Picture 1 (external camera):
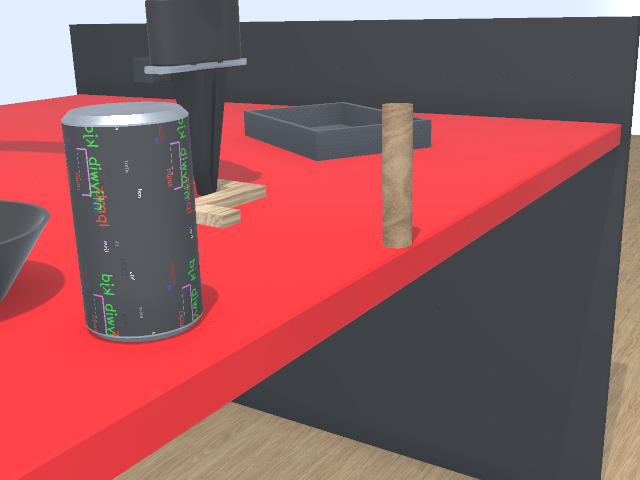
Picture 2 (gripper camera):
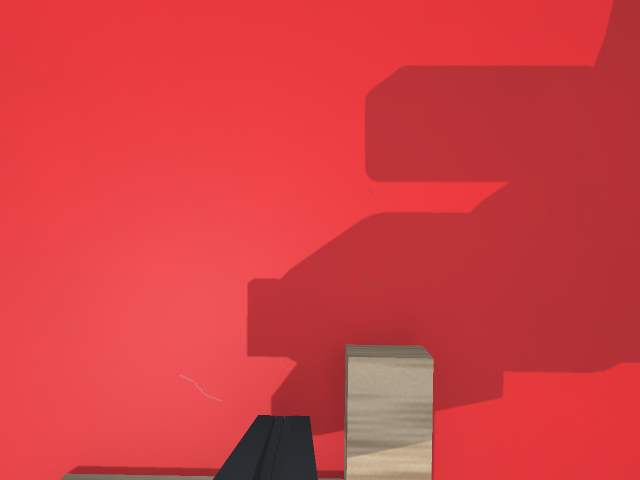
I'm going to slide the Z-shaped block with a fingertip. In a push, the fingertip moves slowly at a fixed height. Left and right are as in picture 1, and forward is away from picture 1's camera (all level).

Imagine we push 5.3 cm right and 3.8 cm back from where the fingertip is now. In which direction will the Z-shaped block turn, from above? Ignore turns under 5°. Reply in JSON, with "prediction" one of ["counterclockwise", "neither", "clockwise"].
{"prediction": "clockwise"}
